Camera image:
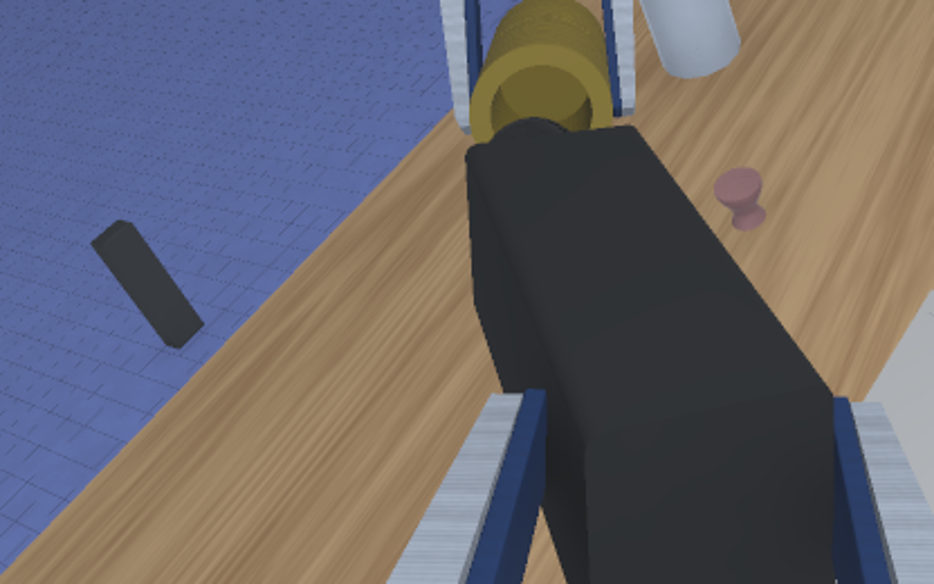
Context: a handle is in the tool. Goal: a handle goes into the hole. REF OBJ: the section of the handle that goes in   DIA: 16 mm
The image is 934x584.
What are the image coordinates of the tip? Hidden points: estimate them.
[530, 163]

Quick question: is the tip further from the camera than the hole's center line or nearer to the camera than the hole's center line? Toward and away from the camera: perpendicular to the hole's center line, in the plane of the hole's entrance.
further

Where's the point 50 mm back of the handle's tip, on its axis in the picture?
[600, 300]

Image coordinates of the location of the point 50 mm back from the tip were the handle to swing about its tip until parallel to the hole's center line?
[510, 310]

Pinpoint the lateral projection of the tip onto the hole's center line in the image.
[537, 145]

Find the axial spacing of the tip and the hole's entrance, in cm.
1.75 cm

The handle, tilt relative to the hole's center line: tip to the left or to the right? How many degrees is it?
left, 11 deg

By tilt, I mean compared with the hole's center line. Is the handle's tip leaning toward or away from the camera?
It's leaning away from the camera.

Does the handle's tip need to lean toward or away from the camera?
It needs to lean toward the camera.

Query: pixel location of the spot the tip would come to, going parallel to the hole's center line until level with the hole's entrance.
[534, 130]

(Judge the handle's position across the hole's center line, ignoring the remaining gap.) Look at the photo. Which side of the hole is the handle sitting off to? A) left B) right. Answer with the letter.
A

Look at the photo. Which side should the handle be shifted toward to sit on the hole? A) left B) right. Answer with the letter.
B

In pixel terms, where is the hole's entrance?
[541, 114]
